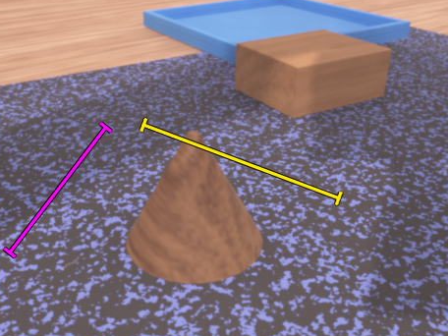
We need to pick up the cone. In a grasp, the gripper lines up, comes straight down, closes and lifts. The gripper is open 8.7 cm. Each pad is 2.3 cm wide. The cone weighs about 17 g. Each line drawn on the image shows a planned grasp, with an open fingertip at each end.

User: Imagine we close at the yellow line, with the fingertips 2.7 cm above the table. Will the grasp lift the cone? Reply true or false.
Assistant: false
